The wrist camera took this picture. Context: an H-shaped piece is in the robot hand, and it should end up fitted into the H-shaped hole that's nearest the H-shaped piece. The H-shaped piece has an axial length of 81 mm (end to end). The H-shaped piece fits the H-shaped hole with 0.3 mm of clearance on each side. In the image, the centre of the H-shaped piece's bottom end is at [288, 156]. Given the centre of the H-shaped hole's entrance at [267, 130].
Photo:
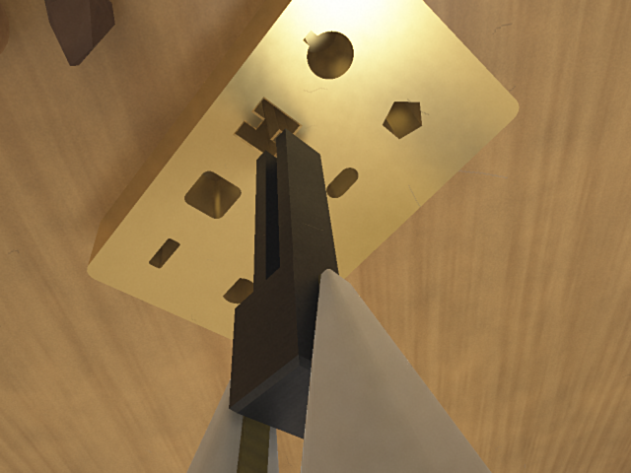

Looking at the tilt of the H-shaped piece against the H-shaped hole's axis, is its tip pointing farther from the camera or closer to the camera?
closer

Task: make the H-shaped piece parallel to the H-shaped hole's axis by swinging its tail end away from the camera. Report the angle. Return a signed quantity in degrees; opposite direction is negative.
-2

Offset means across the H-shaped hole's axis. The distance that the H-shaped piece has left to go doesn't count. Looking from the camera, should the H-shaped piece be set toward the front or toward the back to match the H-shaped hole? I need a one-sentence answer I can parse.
It should be set toward the front.

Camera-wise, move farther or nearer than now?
Nearer

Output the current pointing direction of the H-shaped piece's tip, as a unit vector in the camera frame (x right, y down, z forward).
[-0.07, -0.64, 0.77]

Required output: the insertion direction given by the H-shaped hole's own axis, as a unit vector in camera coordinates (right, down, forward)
[-0.16, -0.59, 0.79]

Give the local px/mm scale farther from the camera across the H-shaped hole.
3.2

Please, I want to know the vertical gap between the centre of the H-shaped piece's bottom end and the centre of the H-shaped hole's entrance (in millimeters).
8

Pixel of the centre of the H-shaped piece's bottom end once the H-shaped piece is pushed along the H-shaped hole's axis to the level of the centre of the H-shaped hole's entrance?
[285, 144]

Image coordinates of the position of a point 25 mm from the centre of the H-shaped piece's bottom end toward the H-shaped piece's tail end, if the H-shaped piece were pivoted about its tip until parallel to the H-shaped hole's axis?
[300, 203]

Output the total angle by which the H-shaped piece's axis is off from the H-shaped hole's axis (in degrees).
6
